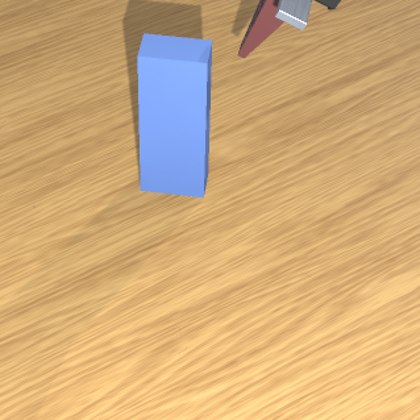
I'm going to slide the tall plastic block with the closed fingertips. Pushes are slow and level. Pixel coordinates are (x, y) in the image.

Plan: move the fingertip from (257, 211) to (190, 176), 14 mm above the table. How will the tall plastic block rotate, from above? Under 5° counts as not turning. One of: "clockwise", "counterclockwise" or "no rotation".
no rotation
